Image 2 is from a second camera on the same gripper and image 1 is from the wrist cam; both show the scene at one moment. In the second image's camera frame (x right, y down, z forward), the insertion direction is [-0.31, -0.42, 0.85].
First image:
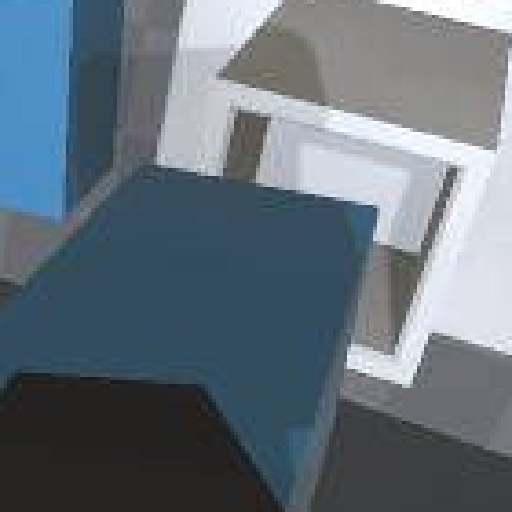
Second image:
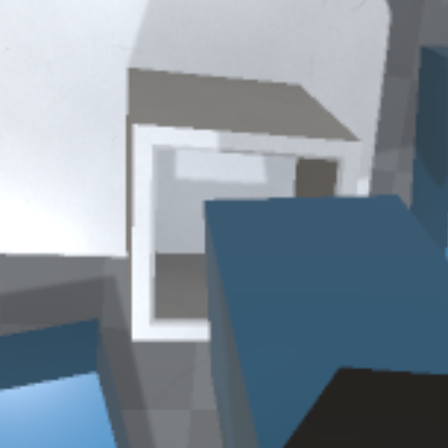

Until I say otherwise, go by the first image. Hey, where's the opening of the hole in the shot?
(316, 239)
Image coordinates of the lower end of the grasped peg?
(241, 291)
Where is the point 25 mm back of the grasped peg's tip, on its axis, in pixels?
(200, 368)
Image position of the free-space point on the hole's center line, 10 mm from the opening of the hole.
(305, 265)
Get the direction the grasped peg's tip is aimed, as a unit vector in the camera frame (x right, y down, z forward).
[0.32, -0.43, 0.84]
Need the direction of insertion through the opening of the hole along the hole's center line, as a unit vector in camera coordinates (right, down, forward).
[0.34, -0.49, 0.81]
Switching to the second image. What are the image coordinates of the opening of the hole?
(246, 242)
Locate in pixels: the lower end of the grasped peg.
(302, 285)
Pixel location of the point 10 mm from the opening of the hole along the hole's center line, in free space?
(253, 258)
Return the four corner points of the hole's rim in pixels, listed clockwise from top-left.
(157, 149), (339, 161), (322, 322), (153, 321)
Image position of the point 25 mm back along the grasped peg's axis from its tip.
(329, 352)
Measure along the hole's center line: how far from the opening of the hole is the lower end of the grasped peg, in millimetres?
24.0 mm
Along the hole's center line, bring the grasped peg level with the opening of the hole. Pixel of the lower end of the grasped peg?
(280, 243)
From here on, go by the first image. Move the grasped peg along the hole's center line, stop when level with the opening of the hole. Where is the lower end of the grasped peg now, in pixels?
(275, 227)
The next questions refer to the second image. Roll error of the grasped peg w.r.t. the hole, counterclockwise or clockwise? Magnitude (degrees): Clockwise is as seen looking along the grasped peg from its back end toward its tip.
counterclockwise, 5.0°
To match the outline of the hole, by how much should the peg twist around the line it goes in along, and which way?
Clockwise, 5.0°.
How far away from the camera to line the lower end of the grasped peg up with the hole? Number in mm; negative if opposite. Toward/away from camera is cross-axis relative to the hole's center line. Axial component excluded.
-3.4
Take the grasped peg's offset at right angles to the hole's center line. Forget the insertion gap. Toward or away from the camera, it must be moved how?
Toward the camera
